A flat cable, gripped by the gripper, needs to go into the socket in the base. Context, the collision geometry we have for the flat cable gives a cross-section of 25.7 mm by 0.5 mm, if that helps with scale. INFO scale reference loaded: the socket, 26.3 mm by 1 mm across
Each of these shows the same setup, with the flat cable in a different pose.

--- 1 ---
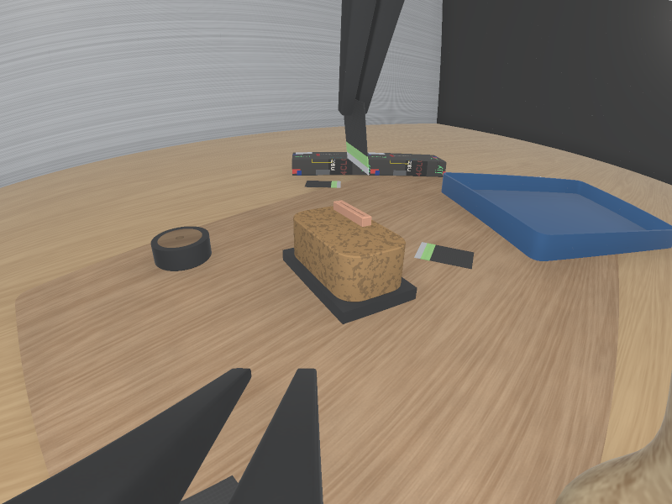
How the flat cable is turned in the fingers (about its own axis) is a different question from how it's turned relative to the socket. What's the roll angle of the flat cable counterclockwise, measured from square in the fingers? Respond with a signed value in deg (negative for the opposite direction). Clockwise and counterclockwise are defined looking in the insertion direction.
0.8

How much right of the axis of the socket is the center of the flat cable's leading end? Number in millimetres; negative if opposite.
2.4

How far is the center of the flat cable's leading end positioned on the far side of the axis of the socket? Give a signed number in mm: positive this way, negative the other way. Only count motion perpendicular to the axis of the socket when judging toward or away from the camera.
-0.2

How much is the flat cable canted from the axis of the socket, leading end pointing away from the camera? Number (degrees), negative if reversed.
12.6
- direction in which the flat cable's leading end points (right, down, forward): [0.09, 0.78, 0.62]

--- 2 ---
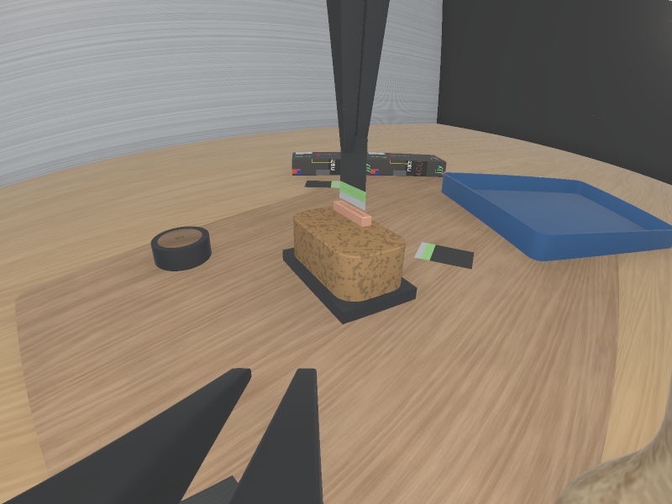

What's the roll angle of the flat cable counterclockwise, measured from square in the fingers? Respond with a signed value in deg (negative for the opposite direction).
3.8

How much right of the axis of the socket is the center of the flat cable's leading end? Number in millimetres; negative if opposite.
-0.2

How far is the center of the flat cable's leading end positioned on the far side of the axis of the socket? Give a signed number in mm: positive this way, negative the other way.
0.0

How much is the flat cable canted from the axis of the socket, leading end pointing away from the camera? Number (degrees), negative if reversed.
-0.3
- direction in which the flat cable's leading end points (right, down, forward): [-0.02, 0.90, 0.44]

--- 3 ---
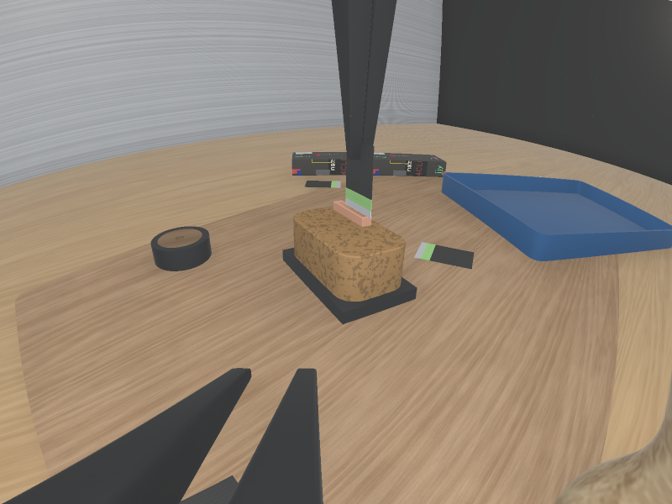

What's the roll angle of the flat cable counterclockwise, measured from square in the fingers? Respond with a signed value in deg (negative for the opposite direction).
0.0

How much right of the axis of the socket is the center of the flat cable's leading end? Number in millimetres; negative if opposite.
3.3

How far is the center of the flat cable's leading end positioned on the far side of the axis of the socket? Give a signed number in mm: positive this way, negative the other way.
-4.5

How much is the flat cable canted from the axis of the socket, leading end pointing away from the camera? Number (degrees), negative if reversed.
0.3
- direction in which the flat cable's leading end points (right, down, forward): [-0.01, 0.90, 0.44]

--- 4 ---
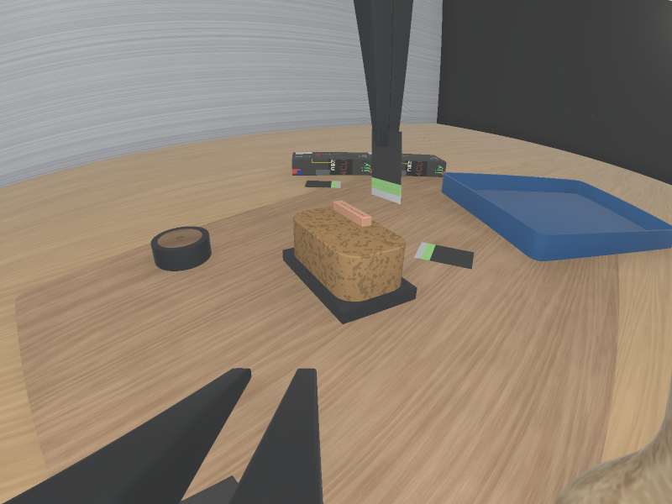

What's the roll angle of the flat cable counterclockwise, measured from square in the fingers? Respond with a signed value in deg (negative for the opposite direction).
0.0

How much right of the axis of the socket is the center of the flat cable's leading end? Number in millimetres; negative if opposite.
18.3

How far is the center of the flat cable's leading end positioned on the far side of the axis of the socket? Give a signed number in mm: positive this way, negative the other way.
0.0

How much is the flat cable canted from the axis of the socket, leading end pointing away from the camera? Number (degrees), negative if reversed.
-3.1
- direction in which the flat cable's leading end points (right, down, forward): [0.02, 0.92, 0.39]

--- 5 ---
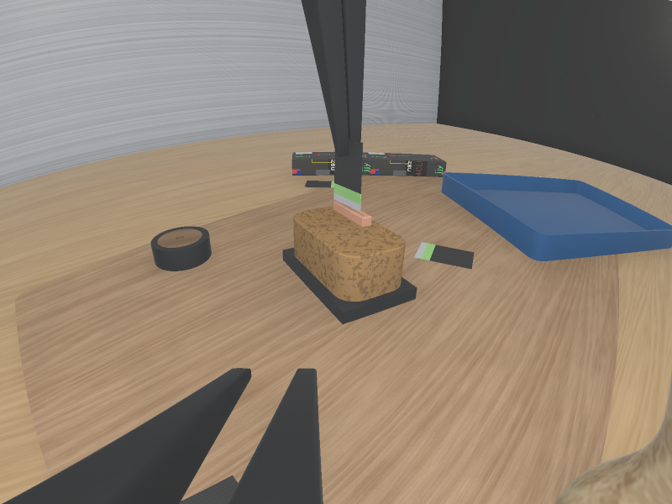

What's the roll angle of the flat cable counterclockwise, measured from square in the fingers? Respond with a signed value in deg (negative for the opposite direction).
3.4

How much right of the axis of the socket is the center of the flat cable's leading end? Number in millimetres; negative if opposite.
-2.9

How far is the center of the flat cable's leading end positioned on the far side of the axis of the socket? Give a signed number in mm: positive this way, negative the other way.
4.4

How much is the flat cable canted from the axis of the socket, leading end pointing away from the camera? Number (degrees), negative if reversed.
-0.1
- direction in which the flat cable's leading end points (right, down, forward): [-0.02, 0.90, 0.44]

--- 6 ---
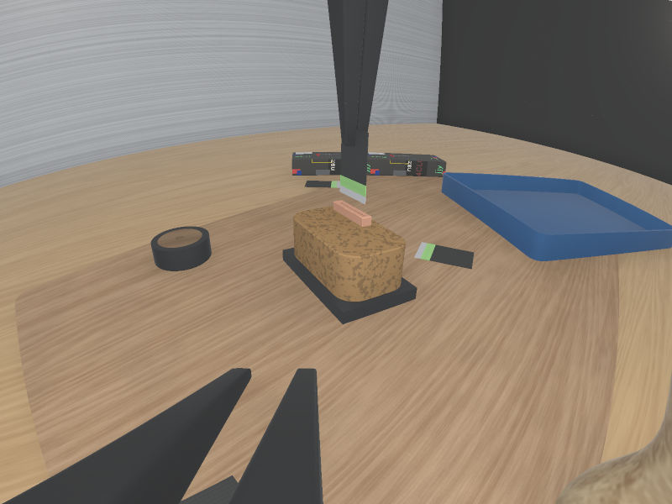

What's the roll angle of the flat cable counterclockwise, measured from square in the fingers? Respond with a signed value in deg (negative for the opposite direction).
0.0

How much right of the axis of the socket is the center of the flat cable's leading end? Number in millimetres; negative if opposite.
0.0

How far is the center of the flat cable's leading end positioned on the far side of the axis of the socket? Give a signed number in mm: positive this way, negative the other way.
0.0

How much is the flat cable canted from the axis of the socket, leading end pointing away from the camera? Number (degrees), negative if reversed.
0.0
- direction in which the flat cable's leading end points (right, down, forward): [-0.02, 0.90, 0.44]

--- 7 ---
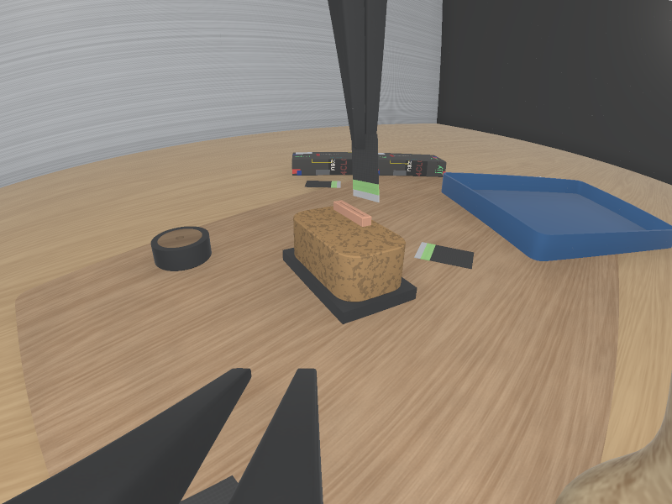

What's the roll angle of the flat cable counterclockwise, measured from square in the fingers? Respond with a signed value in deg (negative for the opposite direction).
4.4

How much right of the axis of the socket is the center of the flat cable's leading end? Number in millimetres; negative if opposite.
7.6

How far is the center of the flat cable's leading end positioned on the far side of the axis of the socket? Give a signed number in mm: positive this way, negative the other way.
9.8

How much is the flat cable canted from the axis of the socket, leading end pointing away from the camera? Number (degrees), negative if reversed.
-5.9
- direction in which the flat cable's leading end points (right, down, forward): [0.04, 0.94, 0.34]

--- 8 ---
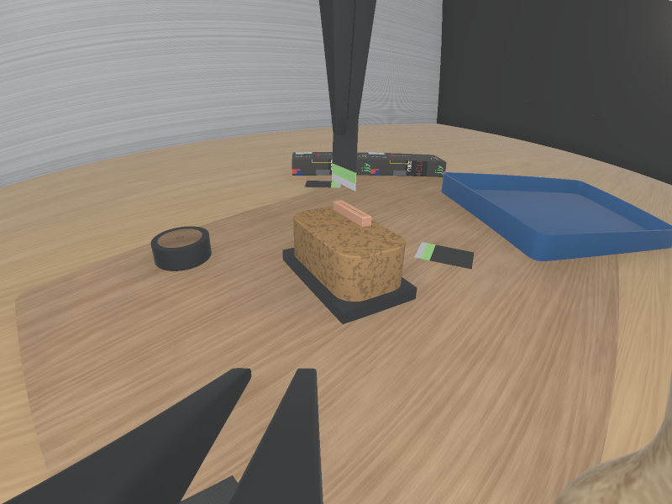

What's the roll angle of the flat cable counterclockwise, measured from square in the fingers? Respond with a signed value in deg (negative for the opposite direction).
0.0

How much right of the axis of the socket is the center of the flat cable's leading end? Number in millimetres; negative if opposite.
-5.2

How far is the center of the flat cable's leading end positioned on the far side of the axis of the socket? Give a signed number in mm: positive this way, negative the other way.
7.5

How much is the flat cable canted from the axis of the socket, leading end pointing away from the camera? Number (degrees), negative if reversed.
0.3
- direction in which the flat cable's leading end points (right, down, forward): [-0.03, 0.90, 0.45]
